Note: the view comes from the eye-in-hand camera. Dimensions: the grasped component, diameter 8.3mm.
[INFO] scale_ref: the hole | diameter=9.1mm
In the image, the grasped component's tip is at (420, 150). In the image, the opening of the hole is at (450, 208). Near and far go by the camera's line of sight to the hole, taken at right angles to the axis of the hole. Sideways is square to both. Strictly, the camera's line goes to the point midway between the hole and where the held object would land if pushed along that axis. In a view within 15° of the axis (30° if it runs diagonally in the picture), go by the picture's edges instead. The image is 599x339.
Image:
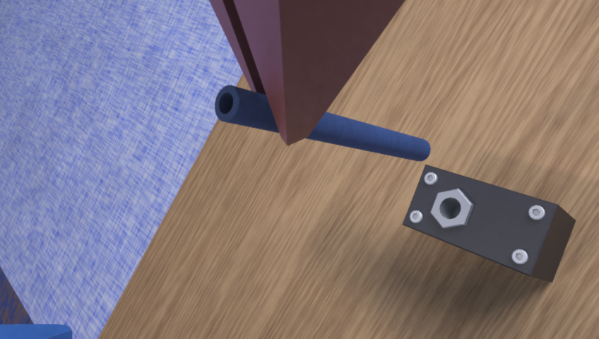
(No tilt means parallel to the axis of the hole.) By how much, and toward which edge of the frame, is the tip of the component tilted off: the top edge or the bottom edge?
9° toward the top edge
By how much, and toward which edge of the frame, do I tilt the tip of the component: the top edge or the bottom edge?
9° toward the bottom edge
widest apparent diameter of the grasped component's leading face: 23 px
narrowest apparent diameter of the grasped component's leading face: 21 px
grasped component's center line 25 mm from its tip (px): (383, 141)
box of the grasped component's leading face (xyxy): [409, 138, 430, 161]
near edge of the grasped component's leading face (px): (429, 154)
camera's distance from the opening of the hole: 21.5 cm
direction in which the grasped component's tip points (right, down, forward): [0.66, 0.08, 0.75]
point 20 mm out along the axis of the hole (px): (431, 199)
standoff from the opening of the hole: 36.8 mm
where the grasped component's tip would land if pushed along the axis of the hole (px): (456, 173)
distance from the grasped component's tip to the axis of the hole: 15.0 mm
